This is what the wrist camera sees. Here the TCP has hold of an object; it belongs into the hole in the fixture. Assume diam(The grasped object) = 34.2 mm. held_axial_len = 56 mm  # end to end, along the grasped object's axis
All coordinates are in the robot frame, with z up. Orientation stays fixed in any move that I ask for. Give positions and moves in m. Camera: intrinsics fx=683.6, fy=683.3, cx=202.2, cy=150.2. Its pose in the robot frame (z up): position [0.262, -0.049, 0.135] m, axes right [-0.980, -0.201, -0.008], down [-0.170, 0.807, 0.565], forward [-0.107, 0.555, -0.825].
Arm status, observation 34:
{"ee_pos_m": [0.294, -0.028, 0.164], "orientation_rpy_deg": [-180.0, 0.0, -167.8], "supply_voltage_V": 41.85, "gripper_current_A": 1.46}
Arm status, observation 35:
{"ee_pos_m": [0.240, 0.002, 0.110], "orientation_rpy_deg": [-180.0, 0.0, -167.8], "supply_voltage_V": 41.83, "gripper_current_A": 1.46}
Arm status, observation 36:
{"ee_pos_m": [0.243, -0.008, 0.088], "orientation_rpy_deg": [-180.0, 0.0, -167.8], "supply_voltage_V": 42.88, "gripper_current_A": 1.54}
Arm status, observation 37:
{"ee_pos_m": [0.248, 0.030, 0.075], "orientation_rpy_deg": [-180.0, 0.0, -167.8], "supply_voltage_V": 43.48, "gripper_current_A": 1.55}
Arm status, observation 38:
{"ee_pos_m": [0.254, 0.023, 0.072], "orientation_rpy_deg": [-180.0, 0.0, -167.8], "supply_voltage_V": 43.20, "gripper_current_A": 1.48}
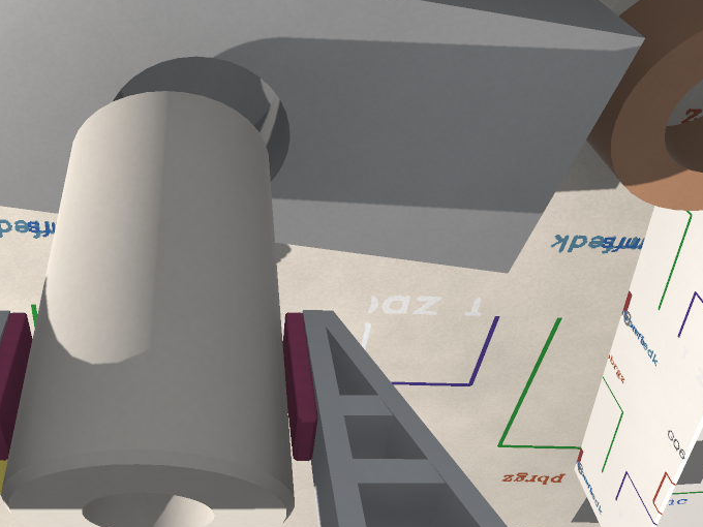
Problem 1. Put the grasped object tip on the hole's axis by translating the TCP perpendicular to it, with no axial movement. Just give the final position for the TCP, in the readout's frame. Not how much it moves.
[0.249, 0.024, 0.072]

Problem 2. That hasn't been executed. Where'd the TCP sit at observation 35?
[0.240, 0.002, 0.110]
